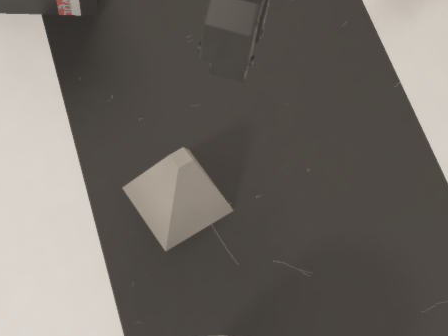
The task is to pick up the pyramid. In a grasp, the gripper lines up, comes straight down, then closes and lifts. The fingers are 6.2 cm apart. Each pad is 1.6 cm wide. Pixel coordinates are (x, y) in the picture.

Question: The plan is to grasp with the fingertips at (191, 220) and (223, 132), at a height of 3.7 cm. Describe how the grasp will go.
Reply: It slips out as the fingers close.
